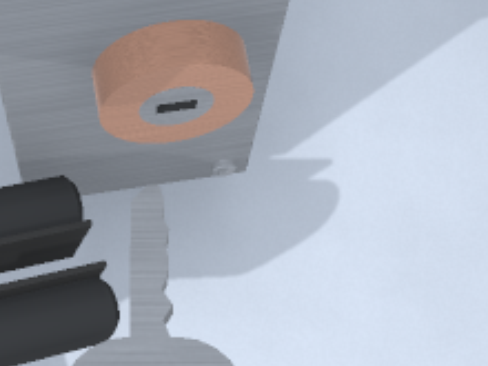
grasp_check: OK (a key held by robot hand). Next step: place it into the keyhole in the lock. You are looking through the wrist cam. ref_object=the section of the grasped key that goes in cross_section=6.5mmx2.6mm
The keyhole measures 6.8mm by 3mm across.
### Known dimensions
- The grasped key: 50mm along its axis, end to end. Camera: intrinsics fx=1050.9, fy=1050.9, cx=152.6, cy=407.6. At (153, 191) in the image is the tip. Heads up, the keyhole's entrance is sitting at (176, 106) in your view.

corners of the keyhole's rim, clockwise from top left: (156, 105), (197, 99), (196, 108), (155, 113)
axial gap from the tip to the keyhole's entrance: 19.0 mm
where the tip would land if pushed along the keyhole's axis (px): (132, 75)
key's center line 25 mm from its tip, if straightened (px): (181, 352)
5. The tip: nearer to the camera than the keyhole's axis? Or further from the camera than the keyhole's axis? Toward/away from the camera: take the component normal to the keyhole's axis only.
nearer
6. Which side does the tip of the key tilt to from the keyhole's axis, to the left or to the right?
right
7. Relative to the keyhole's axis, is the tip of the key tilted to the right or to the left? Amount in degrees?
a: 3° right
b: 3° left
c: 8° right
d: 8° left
c
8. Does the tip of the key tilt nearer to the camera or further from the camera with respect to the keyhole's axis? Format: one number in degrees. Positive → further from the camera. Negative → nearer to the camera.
+17
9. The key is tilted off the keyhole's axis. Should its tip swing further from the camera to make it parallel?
no
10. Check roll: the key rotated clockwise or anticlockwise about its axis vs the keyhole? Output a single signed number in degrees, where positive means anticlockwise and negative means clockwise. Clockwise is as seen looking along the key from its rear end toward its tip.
0
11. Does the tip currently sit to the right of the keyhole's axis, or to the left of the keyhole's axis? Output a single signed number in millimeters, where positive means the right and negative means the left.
-5.9
